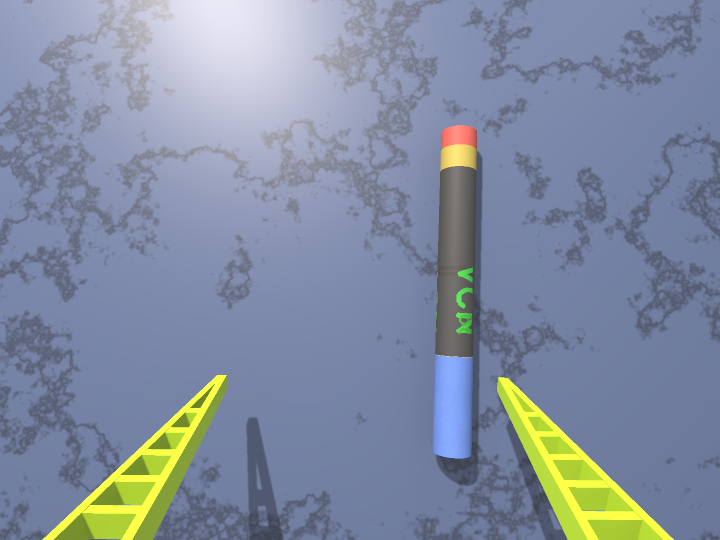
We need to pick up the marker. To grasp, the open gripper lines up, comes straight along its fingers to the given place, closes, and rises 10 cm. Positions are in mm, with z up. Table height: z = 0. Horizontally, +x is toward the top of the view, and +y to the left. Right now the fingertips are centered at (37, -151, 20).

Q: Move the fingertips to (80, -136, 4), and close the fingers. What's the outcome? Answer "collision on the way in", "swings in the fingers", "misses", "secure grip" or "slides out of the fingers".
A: collision on the way in

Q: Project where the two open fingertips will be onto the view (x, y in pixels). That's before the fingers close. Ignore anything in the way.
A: (208, 278) and (449, 280)

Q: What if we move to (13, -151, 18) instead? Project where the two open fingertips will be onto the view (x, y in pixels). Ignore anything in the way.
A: (227, 441) and (497, 444)

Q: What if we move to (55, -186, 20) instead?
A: (316, 335) and (584, 337)

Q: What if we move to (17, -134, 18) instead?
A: (184, 431) and (453, 434)
